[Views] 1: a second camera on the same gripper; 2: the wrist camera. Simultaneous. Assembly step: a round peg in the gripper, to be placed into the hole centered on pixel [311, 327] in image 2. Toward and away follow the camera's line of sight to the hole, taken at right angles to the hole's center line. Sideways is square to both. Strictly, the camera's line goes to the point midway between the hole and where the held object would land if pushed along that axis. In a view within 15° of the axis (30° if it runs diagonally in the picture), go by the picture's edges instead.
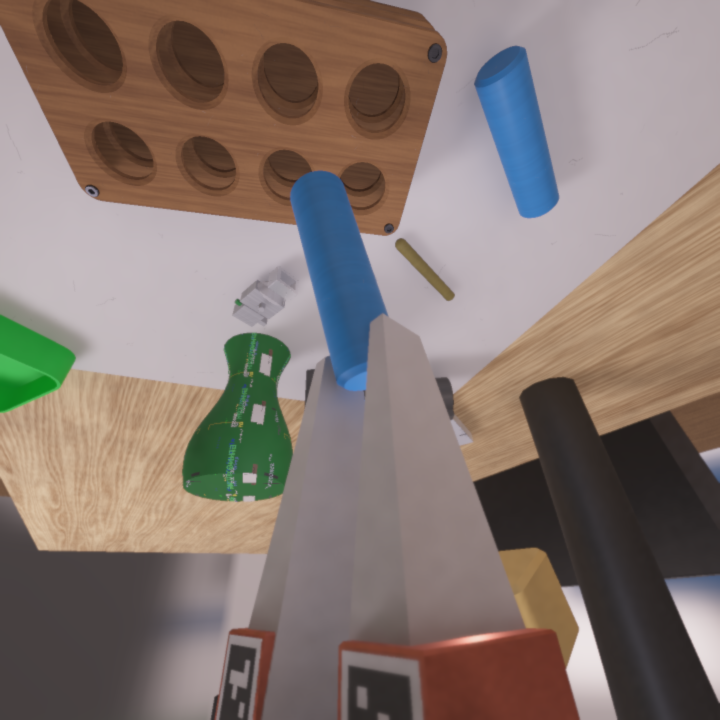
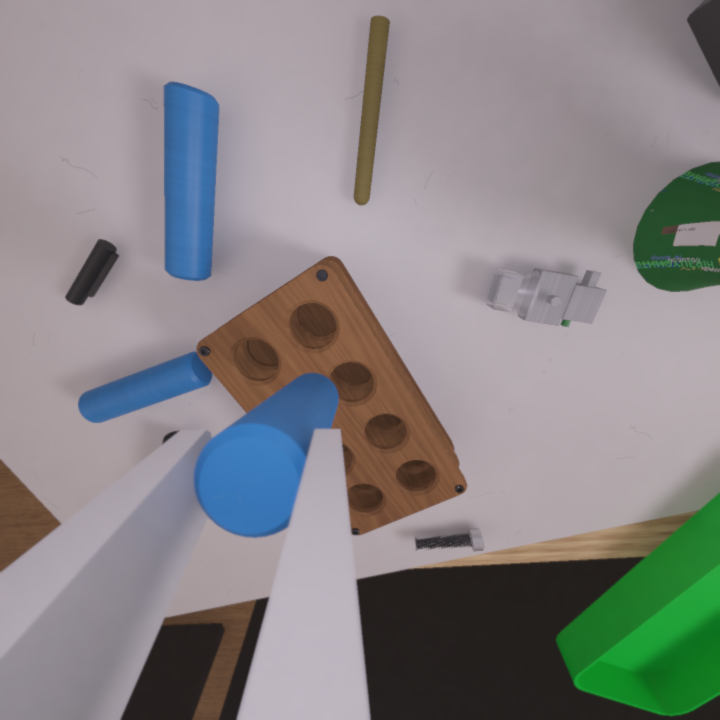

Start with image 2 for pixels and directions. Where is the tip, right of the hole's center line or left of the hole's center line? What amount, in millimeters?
Right, 13.5 mm

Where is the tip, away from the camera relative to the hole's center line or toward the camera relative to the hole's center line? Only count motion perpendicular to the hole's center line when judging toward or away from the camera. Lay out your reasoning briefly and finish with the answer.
Image 2: tip at (313, 397), hole at (311, 327)
Image 1: tip at (316, 192), hole at (362, 189)
Let g be the gap along the axis, d the offset away from image 2's camera, and s the offset to the right in image 2
s ≈ 13.5 mm
In image 2 it looks 26.2 mm out along the axis: 0.35 g + 0.93 d - 0.11 s = 26.2
In image 1 it looks -1.3 mm out along the axis: 0.45 g - 0.86 d + 0.25 s = -1.3
Solving: g = 27.0 mm, d = 19.6 mm
Answer: Away

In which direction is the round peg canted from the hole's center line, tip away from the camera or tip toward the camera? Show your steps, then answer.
If it were straight, the round peg would be seen about 31° from end-on
It's seen about 14° from end-on
Its rear end leans 31 - 14 = 17° toward the camera, so its tip points away from the camera
Answer: Away
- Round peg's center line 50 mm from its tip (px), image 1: (346, 292)
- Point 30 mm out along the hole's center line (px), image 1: (366, 223)
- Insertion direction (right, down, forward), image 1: [-0.05, -0.80, 0.59]
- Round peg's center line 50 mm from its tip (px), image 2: (288, 431)
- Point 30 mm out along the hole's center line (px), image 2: (298, 349)
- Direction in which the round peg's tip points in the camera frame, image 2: [0.00, -0.08, 1.00]
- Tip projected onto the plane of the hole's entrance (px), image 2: (322, 371)
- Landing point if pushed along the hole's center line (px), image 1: (318, 163)

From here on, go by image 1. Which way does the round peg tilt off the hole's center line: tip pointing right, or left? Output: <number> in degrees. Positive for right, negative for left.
-12

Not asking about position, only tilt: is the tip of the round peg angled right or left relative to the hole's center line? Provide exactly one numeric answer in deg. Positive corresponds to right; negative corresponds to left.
-12
